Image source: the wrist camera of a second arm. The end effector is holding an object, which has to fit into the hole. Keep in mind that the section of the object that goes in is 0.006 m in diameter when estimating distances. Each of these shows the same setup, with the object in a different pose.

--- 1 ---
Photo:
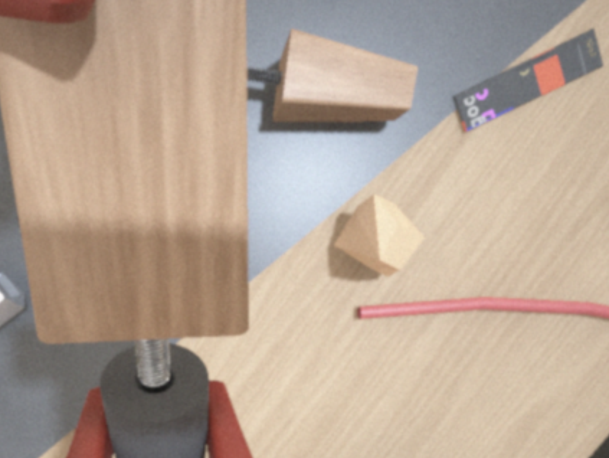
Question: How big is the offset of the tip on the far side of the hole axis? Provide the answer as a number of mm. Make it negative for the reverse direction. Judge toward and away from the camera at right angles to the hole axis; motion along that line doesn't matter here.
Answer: 0.0
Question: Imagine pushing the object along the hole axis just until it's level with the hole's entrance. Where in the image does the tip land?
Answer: [154, 378]
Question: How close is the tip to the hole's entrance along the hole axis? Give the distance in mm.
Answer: 0.9 mm

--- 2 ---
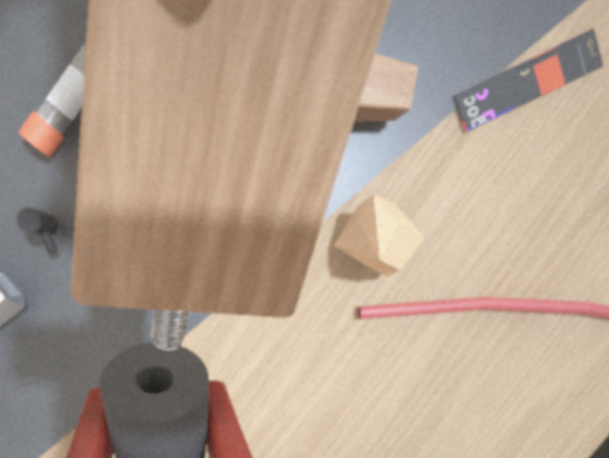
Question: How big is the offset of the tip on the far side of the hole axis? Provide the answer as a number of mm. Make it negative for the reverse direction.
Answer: 1.4
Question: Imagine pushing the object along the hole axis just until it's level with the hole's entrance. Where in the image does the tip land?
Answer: [169, 372]
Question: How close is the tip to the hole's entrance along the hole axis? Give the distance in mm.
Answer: 8.9 mm

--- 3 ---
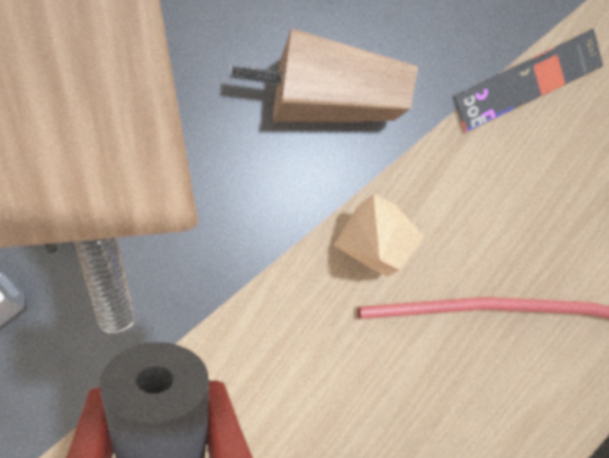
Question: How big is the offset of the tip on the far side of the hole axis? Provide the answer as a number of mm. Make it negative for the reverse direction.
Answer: -0.4
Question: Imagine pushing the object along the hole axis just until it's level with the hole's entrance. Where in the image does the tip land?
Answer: [126, 383]
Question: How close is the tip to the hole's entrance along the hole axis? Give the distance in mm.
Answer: 15.2 mm

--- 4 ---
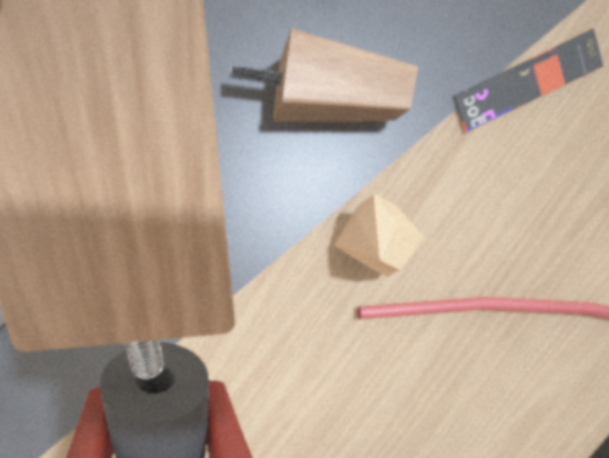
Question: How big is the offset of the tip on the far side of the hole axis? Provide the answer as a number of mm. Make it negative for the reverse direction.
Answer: -0.3
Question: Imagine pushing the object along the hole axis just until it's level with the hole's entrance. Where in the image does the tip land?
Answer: [148, 380]
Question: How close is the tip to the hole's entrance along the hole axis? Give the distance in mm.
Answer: 3.8 mm
